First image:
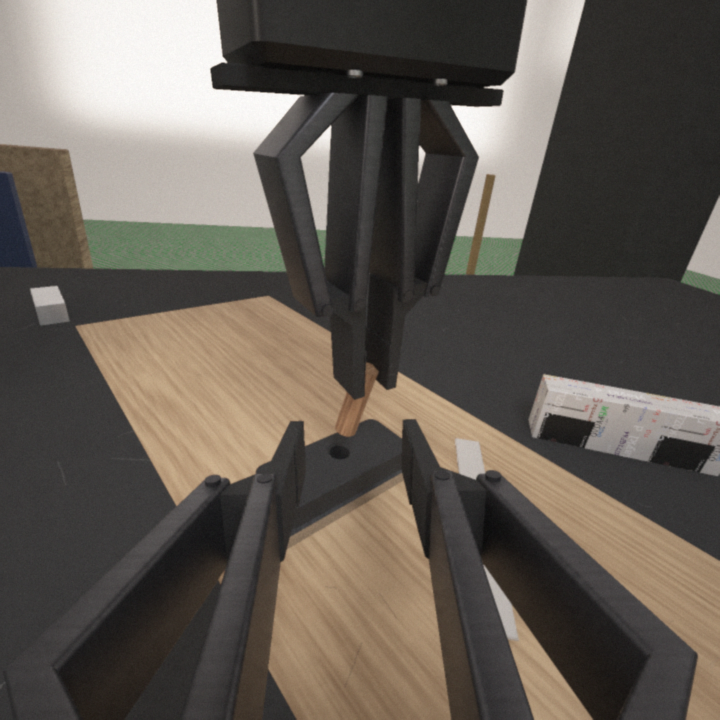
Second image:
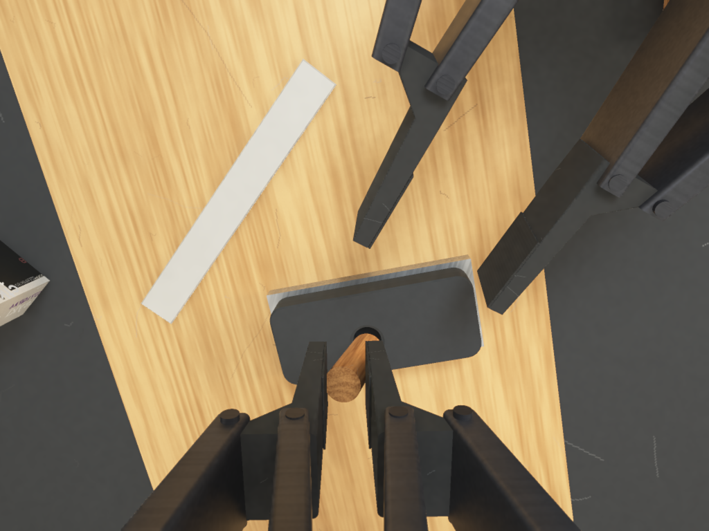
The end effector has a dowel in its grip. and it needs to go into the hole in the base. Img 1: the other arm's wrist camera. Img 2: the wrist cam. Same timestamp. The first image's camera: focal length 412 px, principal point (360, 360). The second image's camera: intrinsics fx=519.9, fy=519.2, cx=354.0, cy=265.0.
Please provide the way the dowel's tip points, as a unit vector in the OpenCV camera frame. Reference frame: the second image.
[0.22, -0.13, 0.97]
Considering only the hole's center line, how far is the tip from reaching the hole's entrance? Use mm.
19.1 mm
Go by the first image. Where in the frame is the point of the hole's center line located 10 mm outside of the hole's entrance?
(340, 436)
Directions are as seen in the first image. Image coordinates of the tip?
(345, 429)
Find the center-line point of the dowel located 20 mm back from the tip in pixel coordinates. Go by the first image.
(355, 400)
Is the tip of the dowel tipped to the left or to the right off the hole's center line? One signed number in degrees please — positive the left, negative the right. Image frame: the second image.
-10
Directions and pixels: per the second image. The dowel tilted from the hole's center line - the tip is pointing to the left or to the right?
right
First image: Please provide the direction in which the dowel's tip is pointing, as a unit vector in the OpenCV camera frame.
[-0.29, 0.84, 0.46]
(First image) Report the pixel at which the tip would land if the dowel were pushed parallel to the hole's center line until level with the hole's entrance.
(342, 456)
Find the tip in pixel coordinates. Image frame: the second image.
(367, 348)
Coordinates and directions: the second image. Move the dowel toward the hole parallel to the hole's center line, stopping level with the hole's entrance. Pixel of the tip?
(368, 329)
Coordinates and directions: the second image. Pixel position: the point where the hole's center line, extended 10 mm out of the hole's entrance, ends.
(366, 351)
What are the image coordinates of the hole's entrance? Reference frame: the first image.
(339, 450)
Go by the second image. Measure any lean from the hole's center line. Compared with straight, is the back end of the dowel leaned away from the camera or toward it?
Toward the camera
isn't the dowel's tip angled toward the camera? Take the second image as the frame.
no
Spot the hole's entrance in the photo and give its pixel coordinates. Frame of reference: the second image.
(367, 341)
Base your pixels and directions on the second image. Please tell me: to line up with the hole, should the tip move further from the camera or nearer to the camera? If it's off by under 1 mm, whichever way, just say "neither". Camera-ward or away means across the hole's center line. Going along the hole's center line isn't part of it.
further
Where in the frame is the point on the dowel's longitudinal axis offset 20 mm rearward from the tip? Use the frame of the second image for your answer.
(356, 364)
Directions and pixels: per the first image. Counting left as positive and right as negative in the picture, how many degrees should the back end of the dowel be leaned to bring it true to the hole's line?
12°
